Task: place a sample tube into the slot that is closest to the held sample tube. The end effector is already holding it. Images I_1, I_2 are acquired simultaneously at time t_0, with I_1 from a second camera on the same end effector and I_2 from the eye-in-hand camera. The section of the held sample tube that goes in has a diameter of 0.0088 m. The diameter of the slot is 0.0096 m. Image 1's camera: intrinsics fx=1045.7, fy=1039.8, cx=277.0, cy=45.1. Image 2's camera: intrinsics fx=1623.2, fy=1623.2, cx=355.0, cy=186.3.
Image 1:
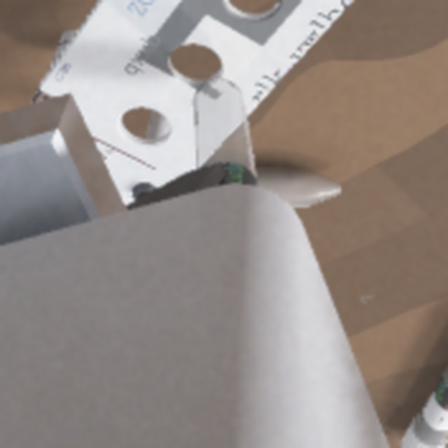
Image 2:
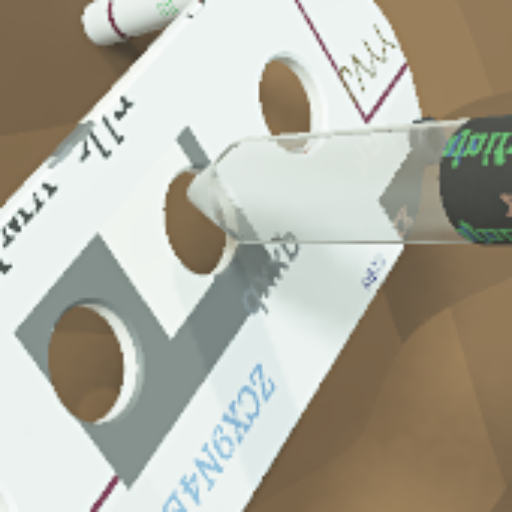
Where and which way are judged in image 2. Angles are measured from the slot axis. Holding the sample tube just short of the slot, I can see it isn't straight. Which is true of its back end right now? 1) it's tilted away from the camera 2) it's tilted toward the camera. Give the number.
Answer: 2

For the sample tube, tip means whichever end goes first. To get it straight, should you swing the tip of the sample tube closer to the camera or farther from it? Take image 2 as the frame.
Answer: closer

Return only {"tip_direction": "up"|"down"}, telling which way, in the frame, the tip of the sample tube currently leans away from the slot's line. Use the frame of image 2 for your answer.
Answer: {"tip_direction": "up"}

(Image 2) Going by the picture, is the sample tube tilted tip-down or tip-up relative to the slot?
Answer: tip-up

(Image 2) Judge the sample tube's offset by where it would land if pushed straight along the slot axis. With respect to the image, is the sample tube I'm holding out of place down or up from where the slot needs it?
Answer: up

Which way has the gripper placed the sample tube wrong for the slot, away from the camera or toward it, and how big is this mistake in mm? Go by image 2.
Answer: Toward the camera, 3.2 mm.

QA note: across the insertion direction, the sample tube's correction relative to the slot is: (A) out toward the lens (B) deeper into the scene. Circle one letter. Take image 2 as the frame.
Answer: B
